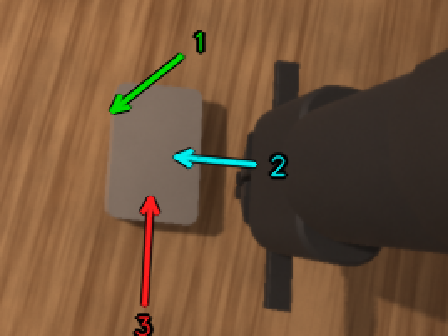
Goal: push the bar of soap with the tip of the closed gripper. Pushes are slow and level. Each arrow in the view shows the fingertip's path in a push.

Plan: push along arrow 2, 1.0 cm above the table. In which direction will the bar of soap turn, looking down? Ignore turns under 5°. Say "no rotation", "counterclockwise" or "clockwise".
no rotation

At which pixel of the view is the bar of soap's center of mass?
(152, 153)

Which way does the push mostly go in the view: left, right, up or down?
left

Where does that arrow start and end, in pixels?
From (254, 164) to (177, 157)
